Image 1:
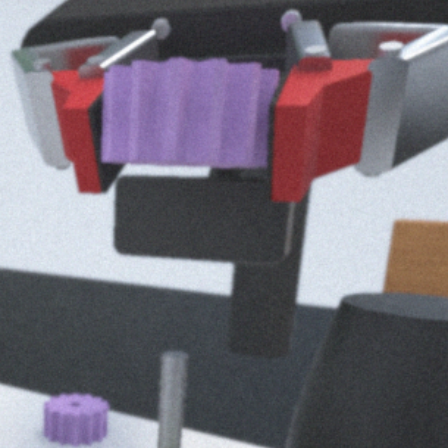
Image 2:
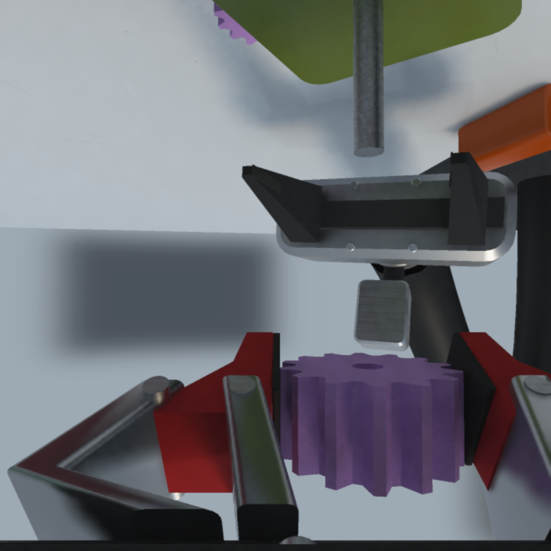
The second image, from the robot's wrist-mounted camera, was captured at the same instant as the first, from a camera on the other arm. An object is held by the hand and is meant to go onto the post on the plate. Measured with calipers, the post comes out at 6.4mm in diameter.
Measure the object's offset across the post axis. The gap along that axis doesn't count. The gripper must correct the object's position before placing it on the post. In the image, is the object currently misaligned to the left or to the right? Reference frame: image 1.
To the left
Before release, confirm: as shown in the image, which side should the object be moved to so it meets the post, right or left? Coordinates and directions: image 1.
Right
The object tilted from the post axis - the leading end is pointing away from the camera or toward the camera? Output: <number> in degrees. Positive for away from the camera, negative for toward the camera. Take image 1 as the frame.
0
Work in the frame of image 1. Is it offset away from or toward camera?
Toward
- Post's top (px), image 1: x=175, y=354
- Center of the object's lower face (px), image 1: x=185, y=164
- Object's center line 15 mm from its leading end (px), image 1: x=189, y=94
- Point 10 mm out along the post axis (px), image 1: x=177, y=316
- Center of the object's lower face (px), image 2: x=367, y=366
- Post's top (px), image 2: x=368, y=152
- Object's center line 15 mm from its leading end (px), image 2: x=367, y=434
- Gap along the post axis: 46.5 mm
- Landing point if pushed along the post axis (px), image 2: x=366, y=157
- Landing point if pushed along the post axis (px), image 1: x=172, y=357
